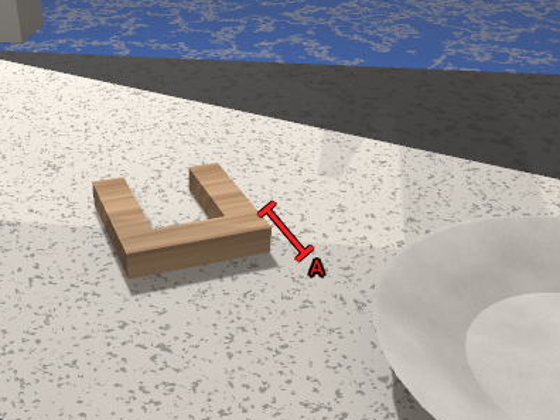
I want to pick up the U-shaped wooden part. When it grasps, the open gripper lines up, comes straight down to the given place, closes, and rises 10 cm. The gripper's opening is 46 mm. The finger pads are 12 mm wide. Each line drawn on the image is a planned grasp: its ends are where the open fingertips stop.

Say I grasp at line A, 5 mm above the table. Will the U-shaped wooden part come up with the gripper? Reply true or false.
false
